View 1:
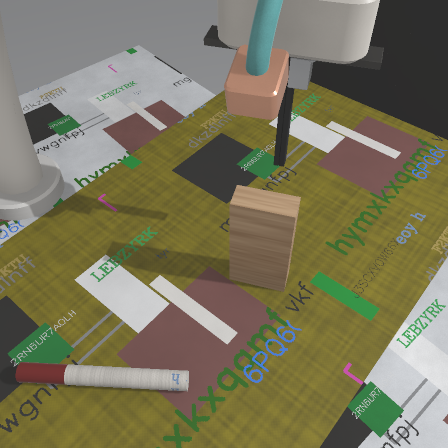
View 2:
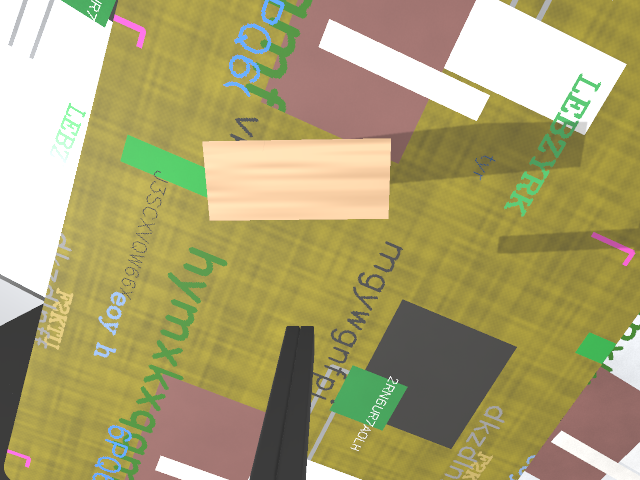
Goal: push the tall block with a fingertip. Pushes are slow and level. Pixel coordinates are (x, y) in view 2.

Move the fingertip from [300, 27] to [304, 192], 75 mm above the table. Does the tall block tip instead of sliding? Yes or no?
Yes
